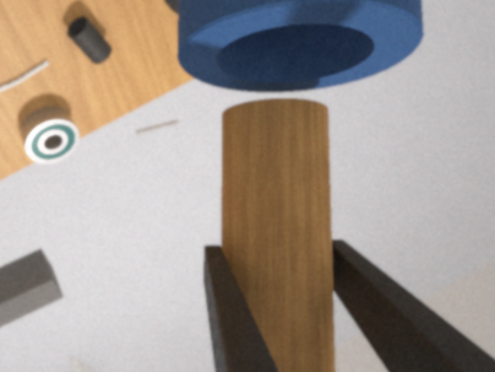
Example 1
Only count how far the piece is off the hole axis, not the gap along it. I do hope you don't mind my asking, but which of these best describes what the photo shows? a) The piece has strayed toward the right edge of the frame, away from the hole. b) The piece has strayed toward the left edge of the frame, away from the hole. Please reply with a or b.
b

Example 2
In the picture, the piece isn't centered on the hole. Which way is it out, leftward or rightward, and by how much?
Leftward, 3 mm

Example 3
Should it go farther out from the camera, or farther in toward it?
Farther in toward the camera, 14 mm.

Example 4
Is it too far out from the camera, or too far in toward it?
Too far out from the camera, 14 mm.

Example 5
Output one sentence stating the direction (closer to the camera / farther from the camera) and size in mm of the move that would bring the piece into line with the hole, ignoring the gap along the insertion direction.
Move it 14 mm closer to the camera.
